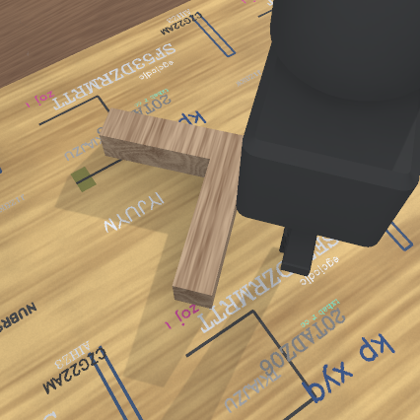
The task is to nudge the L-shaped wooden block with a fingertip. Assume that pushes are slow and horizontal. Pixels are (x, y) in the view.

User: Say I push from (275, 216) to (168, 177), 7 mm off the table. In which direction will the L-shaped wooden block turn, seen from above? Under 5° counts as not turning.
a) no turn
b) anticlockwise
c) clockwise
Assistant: a
